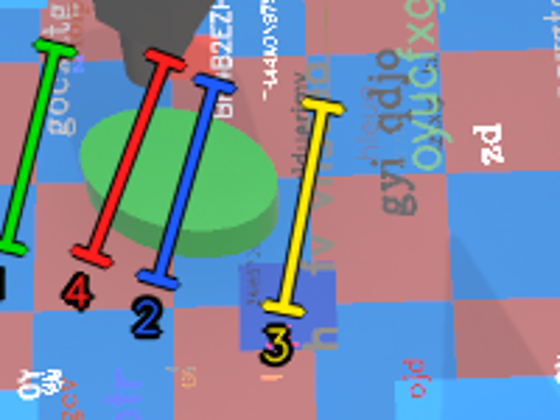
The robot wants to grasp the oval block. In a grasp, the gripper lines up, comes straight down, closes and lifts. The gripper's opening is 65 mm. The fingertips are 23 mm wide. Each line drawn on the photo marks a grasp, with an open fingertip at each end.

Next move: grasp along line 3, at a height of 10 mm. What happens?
A finger catches its edge, and pushes it aside.
